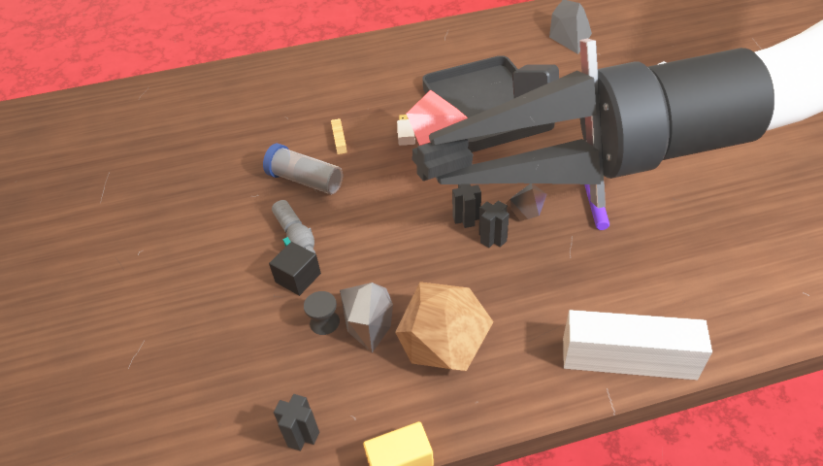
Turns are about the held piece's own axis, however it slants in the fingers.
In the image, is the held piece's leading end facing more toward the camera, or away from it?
toward
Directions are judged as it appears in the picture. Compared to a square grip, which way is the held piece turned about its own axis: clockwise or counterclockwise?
clockwise
